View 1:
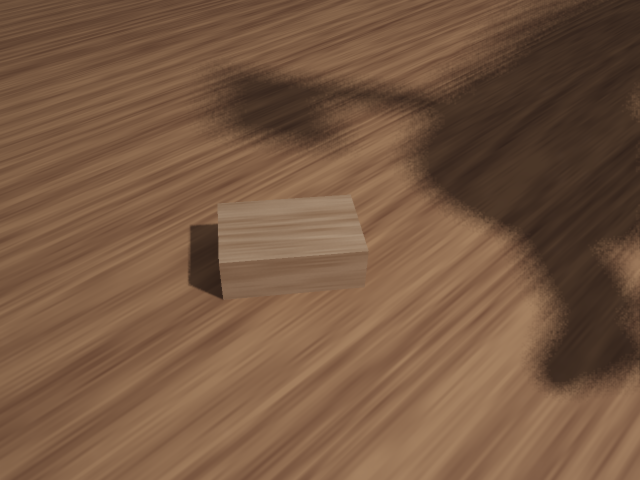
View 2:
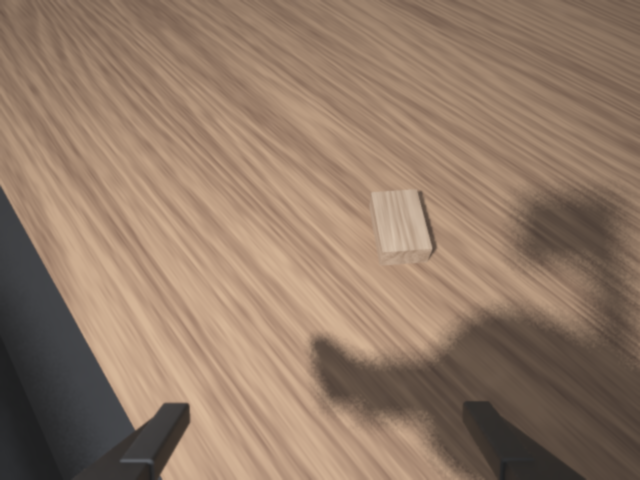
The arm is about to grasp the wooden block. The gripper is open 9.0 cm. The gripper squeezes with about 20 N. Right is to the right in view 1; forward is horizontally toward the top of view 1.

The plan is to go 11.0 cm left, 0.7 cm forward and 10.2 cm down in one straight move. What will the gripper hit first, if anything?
Nothing
